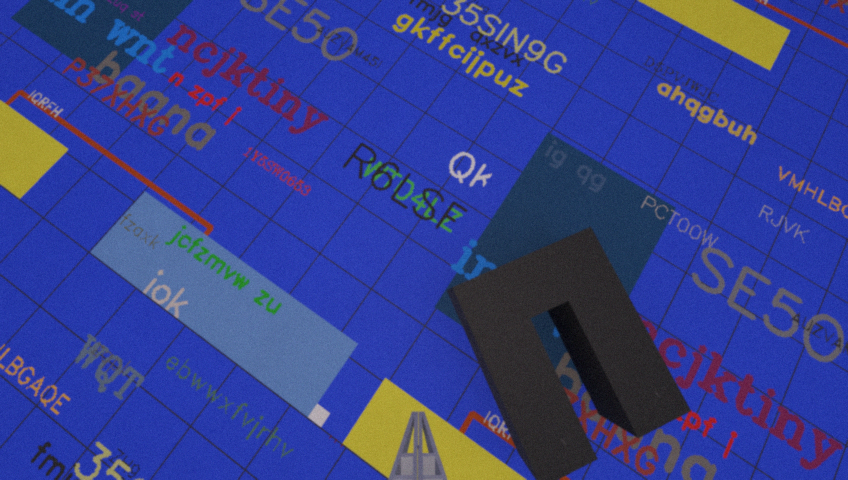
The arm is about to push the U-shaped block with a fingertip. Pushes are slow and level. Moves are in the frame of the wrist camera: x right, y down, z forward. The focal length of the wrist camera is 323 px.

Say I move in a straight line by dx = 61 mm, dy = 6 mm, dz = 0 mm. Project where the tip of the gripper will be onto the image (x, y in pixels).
[552, 428]

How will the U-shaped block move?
It slides, and turns counterclockwise by about 20° (seen from above).
